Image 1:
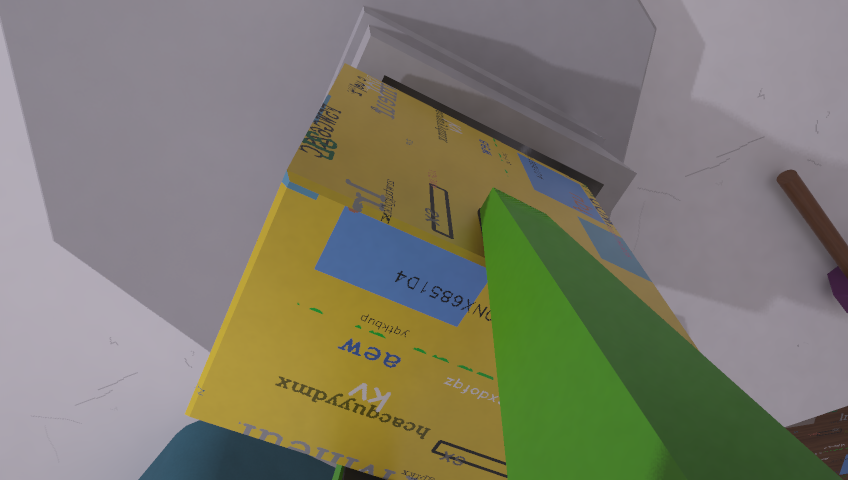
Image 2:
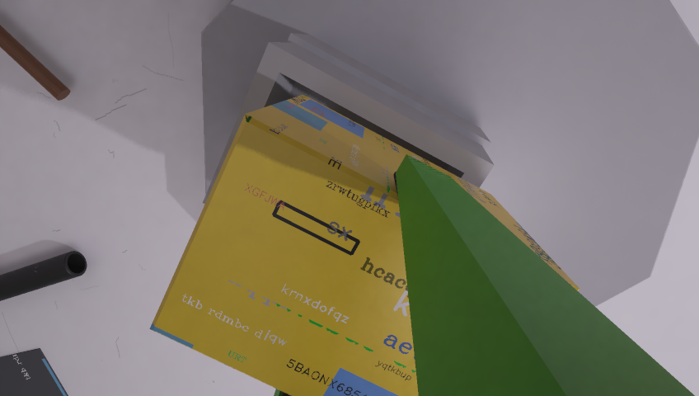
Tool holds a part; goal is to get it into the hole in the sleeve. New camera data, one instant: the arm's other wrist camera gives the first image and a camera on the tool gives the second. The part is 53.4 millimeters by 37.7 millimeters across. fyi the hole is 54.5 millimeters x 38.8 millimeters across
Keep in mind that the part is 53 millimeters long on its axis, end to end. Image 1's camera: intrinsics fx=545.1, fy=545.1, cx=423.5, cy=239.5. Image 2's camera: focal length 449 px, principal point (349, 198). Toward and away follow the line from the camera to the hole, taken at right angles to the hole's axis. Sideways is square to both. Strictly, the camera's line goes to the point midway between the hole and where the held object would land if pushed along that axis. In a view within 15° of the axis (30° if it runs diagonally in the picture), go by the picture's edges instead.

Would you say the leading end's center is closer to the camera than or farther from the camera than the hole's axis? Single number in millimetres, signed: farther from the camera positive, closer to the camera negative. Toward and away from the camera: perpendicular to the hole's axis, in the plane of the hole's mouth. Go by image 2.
0.9
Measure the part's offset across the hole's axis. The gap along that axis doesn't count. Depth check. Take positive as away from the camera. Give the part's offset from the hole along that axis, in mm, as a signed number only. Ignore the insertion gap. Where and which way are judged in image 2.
+0.9
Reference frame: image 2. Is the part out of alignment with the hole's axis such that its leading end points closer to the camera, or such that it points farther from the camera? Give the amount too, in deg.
farther, 4.8°
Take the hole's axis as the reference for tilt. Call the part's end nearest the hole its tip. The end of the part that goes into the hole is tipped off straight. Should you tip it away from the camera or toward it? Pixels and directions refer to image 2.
toward
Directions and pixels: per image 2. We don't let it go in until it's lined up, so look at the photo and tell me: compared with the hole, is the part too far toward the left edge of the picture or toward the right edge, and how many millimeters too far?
Toward the right edge, 8.5 mm
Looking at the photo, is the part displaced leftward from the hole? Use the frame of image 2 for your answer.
No
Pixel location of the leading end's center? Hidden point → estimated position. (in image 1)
(427, 205)
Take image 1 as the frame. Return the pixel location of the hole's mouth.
(458, 210)
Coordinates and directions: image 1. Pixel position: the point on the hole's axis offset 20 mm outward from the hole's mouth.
(475, 251)
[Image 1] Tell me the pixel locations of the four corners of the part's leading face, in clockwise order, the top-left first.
(347, 67), (580, 185), (490, 312), (279, 224)
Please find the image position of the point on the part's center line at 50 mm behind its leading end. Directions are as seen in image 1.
(435, 372)
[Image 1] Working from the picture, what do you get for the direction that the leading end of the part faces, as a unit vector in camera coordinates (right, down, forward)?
[-0.01, -0.49, 0.87]
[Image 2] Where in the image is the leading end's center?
(363, 207)
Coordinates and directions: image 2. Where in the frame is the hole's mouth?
(339, 185)
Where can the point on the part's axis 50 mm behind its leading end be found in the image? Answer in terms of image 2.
(356, 302)
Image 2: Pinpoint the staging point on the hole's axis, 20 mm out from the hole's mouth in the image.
(324, 210)
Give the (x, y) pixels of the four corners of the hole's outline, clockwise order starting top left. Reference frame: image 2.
(279, 72), (464, 173), (392, 285), (225, 196)
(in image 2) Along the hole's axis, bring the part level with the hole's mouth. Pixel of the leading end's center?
(366, 200)
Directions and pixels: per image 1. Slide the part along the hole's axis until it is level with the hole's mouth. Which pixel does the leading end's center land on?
(424, 194)
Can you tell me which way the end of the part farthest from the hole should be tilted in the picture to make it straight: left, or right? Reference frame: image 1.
Right
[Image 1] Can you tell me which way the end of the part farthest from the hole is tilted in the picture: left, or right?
Left
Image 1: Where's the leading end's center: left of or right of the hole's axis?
left
